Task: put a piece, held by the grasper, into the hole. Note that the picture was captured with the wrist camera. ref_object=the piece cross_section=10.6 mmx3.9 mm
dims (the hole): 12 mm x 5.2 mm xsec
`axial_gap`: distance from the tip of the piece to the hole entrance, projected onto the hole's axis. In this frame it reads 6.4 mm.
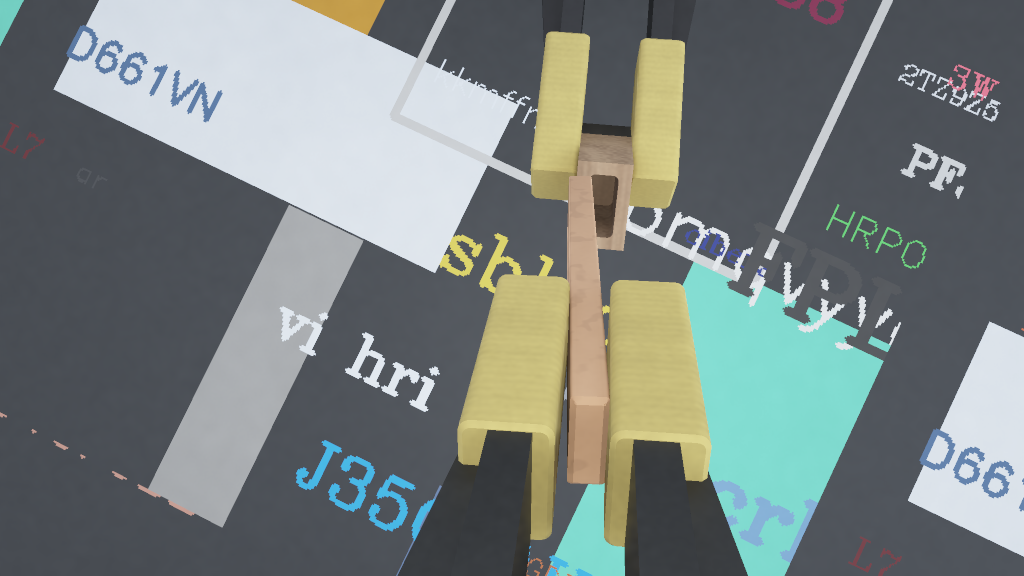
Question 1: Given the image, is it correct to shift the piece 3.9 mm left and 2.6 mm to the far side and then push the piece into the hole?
Not yet. That move goes the wrong way. Tilt the piece's rear end 2.6 deg left, pivoting on its tip. Roll it 2.7 deg clockwise, as seen from its rear end. Move the piece 3.9 mm right and 2.6 mm to the far side. Then push it straight in.
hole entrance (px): (601, 206)
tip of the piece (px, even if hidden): (579, 204)
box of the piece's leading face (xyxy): [569, 177, 588, 230]
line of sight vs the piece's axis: 20.0 deg
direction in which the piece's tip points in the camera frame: [0.06, -0.43, 0.90]
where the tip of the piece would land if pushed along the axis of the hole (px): (580, 192)
